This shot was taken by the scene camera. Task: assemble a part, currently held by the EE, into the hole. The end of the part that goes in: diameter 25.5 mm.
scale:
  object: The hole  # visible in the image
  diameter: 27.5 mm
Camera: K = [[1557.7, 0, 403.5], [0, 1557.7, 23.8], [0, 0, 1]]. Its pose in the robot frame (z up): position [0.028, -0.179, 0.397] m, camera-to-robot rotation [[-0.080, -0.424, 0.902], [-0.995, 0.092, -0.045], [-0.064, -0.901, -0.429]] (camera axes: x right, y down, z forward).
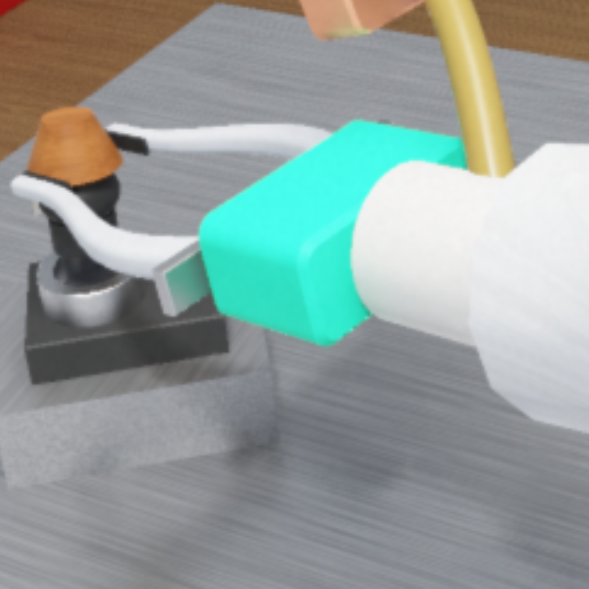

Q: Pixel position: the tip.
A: [86, 244]
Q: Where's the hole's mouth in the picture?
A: [89, 265]
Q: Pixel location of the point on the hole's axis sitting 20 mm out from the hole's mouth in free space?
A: [81, 220]
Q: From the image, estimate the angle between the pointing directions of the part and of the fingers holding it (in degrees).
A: 86.3°
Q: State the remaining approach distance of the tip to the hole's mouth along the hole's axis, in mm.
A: 7.1 mm
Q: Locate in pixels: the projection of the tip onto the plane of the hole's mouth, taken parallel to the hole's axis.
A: [89, 260]
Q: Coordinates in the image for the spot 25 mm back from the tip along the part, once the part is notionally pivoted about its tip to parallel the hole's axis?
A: [76, 188]
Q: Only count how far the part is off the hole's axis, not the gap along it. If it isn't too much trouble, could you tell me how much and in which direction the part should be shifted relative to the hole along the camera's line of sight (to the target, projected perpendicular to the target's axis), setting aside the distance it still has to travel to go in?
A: 3.5 mm toward the camera
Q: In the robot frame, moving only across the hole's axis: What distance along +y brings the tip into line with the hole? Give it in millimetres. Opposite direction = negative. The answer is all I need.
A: -0.3
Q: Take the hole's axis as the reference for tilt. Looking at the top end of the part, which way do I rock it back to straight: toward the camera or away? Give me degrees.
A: Toward the camera, 7.2°
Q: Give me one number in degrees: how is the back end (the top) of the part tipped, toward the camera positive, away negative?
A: -7.2°
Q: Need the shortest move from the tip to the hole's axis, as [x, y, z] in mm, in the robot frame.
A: [-3.5, -0.3, 0.0]
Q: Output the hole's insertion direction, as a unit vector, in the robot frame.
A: [0.00, 0.00, -1.00]
